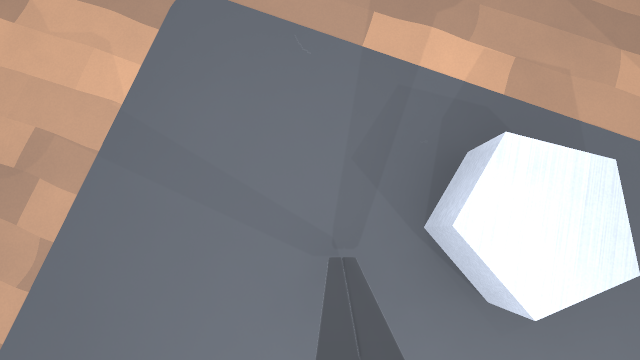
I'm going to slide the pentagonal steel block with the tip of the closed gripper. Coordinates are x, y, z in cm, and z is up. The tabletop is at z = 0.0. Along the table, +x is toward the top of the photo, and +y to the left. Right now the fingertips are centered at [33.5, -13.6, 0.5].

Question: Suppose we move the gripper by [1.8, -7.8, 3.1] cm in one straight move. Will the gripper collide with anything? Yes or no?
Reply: Yes

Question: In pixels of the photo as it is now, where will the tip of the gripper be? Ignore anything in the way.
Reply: [615, 207]

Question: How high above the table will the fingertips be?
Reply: 3.6 cm

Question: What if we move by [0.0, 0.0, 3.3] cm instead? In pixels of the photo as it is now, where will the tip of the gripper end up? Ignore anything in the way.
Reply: [351, 273]
